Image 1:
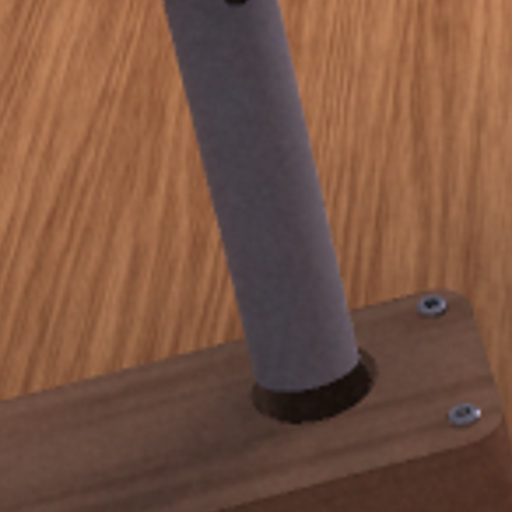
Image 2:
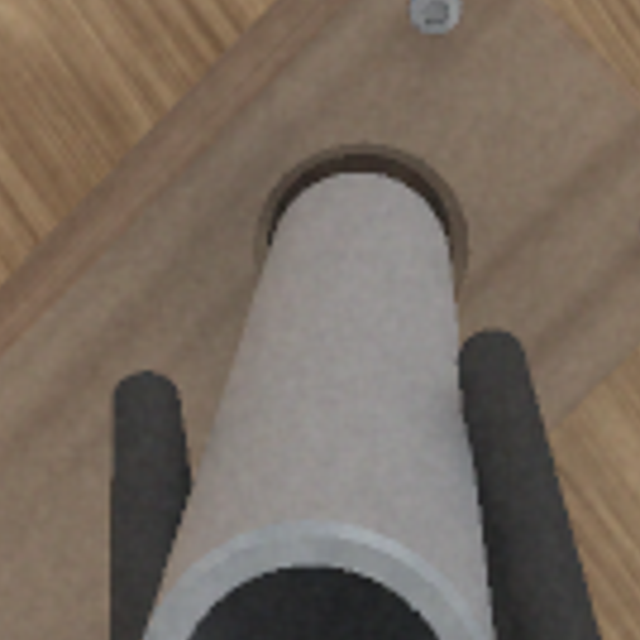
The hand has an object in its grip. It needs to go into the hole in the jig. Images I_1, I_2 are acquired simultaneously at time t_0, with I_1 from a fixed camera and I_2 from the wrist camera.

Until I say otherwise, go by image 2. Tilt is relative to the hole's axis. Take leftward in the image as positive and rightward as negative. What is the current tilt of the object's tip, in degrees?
-3°
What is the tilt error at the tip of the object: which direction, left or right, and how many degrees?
Right, 3°
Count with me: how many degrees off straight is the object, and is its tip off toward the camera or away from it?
10 degrees, away from the camera.
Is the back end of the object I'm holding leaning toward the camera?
Yes.
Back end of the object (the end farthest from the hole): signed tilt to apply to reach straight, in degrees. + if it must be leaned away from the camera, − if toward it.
10°
